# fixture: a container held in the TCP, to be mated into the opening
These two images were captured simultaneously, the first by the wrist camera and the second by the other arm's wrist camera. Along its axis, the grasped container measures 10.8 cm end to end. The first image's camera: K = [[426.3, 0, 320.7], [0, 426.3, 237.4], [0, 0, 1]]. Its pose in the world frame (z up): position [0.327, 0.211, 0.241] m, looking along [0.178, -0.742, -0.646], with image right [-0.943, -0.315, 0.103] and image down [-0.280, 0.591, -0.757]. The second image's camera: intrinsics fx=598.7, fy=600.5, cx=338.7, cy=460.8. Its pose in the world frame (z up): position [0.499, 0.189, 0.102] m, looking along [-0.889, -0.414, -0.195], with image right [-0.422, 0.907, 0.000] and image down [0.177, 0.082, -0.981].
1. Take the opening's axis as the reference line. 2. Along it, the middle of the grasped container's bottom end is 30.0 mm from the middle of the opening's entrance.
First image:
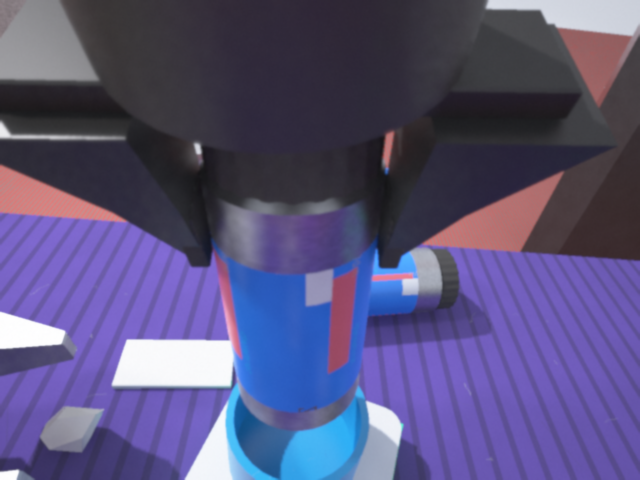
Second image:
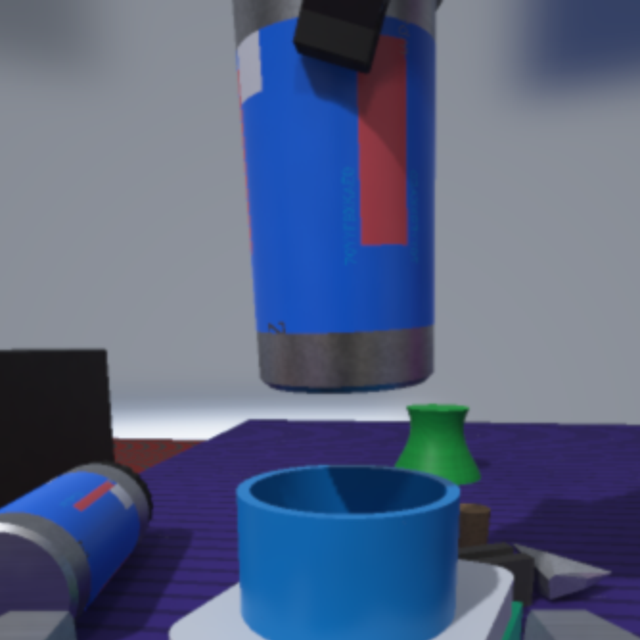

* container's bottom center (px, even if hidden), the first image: (298, 375)
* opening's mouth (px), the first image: (298, 413)
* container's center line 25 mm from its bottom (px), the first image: (298, 334)
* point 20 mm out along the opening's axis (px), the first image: (301, 389)
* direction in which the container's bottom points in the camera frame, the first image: [-0.02, 0.78, 0.63]
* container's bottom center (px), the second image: (347, 380)
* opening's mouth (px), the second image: (348, 486)
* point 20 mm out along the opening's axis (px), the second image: (348, 416)
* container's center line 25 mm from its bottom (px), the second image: (343, 284)
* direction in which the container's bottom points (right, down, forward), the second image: [0.04, 0.96, 0.27]
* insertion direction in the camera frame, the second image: [0.00, 0.98, 0.20]
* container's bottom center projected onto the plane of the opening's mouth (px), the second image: (346, 488)
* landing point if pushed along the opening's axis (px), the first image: (294, 412)
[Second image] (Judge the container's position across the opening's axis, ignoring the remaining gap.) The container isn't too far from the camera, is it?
No, it isn't.
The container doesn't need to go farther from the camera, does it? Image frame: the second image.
Yes, it does.
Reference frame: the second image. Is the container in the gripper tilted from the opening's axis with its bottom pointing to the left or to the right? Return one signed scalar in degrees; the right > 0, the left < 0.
2
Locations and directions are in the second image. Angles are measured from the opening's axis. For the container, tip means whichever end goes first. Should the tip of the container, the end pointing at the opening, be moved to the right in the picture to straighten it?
No
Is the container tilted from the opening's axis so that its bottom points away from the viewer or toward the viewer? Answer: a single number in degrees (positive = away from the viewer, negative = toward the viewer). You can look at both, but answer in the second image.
5
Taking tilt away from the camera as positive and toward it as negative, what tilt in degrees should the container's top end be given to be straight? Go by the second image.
+5°
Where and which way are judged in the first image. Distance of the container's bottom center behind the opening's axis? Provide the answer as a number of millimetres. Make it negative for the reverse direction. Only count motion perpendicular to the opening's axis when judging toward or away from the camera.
0.0
